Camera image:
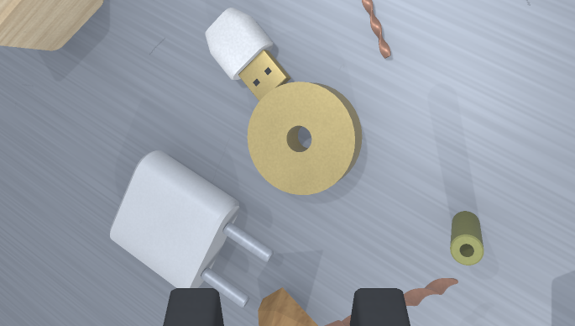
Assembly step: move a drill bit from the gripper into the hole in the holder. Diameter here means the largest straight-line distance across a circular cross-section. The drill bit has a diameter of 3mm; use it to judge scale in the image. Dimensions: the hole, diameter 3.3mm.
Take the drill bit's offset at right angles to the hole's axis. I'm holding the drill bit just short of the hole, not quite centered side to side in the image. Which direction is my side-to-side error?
Leftward.

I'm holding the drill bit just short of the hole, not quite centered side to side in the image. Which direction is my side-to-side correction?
Rightward.

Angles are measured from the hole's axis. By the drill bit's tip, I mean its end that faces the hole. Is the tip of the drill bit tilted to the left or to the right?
The tip is tilted to the right.
